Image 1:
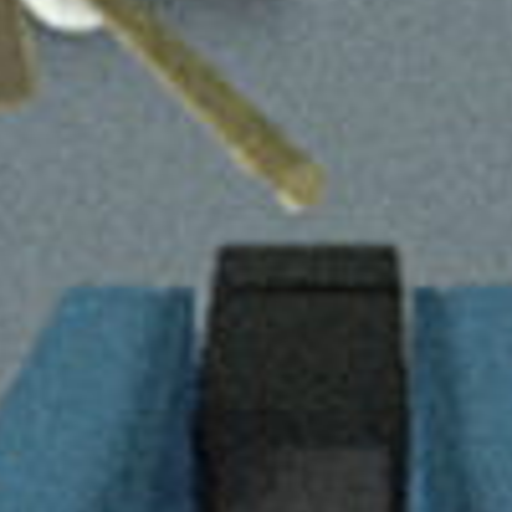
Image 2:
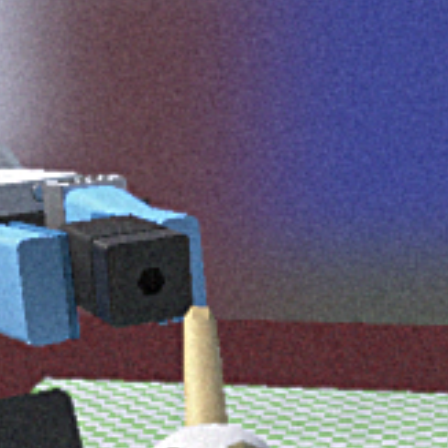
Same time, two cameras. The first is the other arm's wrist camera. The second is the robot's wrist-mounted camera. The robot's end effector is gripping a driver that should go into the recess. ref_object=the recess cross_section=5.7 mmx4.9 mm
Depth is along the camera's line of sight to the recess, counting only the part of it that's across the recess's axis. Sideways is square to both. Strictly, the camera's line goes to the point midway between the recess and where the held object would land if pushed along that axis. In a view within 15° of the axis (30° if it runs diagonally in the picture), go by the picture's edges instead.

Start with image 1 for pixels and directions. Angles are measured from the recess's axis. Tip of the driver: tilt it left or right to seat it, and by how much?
Left by 23°
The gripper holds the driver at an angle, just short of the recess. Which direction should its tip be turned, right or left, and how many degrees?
Left, 23 degrees
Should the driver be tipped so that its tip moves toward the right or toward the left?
Its tip should move toward the left.
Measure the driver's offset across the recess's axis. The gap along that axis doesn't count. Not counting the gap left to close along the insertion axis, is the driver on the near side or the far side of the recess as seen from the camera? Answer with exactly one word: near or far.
near
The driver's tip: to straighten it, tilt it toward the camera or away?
Away, by 4°.
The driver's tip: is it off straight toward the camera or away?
Toward, by 4°.
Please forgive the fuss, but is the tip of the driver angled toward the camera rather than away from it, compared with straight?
Yes
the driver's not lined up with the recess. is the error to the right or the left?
to the left
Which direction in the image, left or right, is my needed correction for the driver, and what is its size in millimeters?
Right, 1 mm
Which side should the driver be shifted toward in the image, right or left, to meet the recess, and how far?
Right, 1 mm
